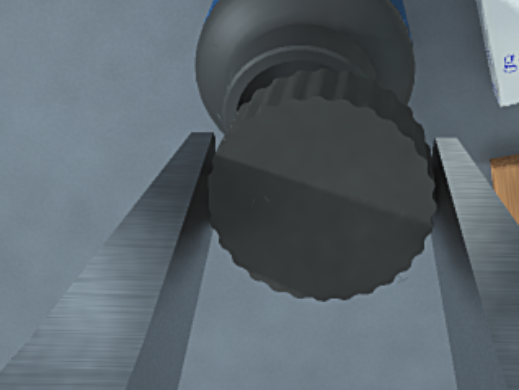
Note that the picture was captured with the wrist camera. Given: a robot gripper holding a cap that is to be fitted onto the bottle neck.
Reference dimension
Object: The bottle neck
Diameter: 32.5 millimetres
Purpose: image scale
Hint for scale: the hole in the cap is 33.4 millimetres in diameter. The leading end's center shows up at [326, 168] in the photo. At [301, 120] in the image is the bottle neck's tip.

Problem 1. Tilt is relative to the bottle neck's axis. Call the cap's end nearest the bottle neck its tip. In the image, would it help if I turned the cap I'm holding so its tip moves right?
No
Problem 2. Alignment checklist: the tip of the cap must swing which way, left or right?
left
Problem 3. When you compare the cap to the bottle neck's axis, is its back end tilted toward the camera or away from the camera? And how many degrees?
toward, 6.0°
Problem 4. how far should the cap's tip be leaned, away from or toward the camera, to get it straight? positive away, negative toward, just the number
-6.0°
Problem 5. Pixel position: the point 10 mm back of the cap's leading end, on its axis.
[321, 194]
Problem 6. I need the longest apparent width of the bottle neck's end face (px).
152 px
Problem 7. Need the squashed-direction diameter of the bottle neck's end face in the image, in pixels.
133 px
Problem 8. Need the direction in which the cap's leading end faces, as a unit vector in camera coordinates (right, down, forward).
[0.08, -0.38, 0.92]
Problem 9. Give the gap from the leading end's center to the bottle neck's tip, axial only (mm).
18.5 mm
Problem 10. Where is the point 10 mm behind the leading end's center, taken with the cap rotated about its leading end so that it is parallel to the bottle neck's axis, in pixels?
[325, 199]
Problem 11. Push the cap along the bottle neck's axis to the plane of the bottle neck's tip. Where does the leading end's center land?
[327, 119]
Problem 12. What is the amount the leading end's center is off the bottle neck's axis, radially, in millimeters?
5.2 mm
